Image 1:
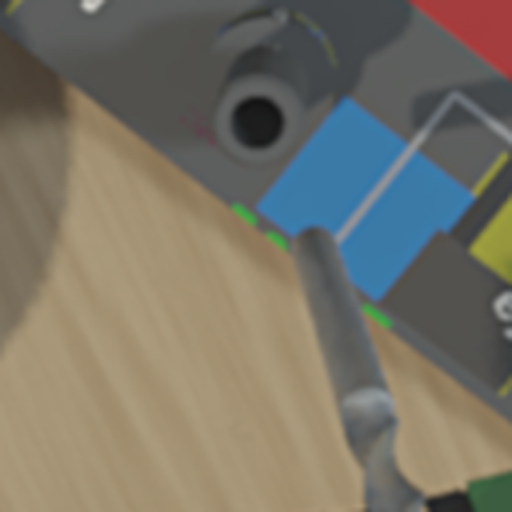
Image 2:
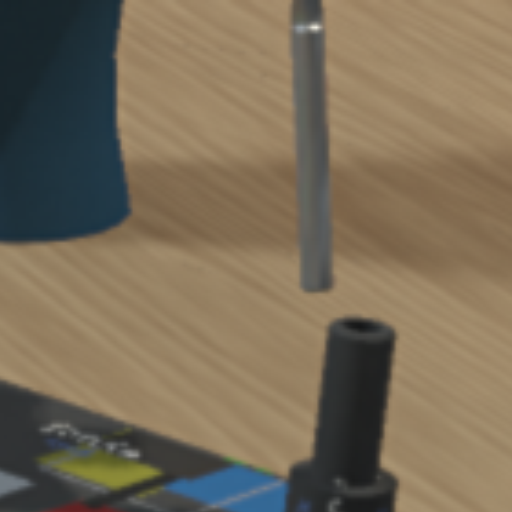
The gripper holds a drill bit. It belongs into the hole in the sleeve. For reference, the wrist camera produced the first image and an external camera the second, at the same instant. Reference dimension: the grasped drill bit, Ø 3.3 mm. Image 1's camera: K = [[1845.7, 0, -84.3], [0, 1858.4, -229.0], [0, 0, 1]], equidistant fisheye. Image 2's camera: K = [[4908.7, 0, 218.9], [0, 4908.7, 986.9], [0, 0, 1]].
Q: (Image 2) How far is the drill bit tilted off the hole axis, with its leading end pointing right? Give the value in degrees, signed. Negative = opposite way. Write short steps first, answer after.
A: Leading end at (317, 291)
20 mm back along its center line: (309, 81)
If it were straight, that would be at (342, 87)
The difference has a component of 33.5 px left
At about 10.55 px/mm, that's 33.5 / 10.55 = 3.2 mm
Its rear end leans asin(3.2 / 20) = 9° that way, so its leading end points right
Final answer: 9
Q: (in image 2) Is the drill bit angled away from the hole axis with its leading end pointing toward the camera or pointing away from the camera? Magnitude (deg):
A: 8° toward
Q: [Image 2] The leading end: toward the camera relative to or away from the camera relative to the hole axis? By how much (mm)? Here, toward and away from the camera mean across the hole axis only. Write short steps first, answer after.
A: Leading end at (317, 291), hole at (362, 326)
Gap along the axis ≈ 0.4 mm
Pushed straight in, it lands at (316, 295)
Its miss has a component of 25.2 px away from the camera
Scale that way ≈ 3.08 px/mm
Offset = 25.2 / 3.08 = 8.2 mm
Final answer: 8.2 mm away
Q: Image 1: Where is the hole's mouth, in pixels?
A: (257, 122)
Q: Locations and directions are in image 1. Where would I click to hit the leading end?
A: (313, 245)
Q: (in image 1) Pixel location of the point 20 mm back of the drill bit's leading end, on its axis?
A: (355, 375)
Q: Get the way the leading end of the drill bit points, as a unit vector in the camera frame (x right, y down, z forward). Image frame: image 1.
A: [0.08, -0.14, 0.99]
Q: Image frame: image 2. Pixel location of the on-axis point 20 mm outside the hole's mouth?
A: (388, 120)
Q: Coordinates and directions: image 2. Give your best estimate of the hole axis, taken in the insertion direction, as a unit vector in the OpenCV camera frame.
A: [-0.11, 0.90, 0.42]
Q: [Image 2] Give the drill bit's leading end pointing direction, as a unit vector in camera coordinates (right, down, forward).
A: [0.04, 0.96, 0.29]
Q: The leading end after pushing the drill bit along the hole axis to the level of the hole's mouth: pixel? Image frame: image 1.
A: (313, 244)
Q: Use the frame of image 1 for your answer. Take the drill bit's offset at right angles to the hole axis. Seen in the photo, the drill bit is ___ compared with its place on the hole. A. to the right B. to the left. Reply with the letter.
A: A
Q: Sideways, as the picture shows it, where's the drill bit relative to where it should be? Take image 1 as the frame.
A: Too far right
